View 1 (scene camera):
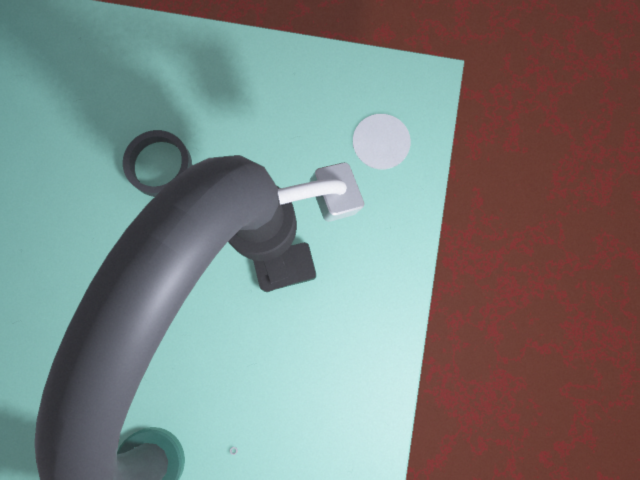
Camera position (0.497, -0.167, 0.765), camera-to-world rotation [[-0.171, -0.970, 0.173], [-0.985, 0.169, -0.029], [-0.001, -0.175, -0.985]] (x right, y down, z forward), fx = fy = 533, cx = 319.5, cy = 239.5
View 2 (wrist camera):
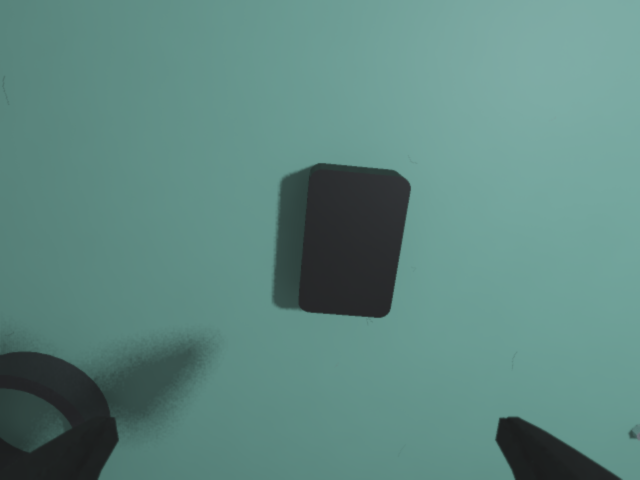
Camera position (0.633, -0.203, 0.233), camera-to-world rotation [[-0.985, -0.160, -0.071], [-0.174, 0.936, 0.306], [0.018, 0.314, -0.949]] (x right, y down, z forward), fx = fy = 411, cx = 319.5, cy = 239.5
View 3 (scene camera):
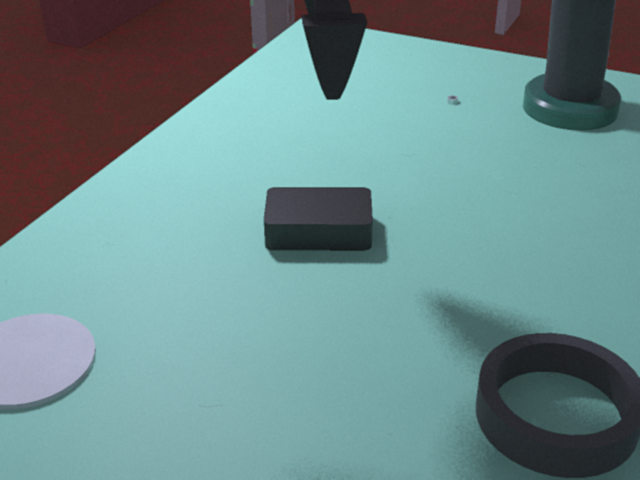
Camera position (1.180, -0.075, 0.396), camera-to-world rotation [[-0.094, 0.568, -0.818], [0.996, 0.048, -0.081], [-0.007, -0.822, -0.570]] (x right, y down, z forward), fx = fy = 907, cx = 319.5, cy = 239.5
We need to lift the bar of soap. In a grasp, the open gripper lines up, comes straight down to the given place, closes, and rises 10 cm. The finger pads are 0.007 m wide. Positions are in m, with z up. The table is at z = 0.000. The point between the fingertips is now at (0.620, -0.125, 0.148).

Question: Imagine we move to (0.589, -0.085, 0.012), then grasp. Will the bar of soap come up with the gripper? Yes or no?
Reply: No

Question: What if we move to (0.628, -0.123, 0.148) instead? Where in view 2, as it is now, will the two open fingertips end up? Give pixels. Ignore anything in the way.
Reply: (87, 432) and (466, 432)

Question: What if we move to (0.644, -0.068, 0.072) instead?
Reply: (136, 396) and (344, 397)

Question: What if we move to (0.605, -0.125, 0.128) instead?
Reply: (199, 384) and (516, 385)

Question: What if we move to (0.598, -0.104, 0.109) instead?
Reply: (227, 400) and (491, 400)

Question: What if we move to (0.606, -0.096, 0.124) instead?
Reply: (192, 448) and (480, 448)

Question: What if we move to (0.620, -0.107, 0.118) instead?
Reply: (156, 404) and (442, 404)
